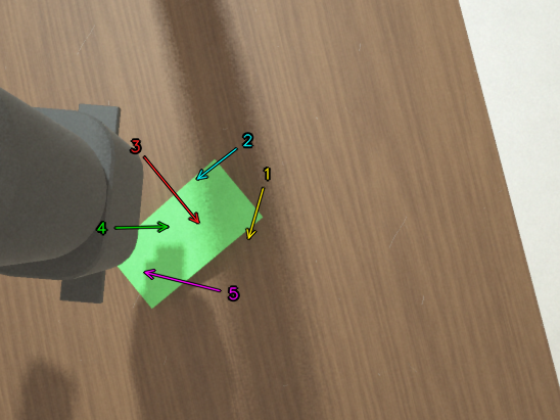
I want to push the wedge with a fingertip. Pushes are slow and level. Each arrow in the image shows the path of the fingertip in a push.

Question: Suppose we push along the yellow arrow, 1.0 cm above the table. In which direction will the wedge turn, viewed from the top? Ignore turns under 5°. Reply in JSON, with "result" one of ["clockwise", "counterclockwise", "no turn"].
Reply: {"result": "clockwise"}
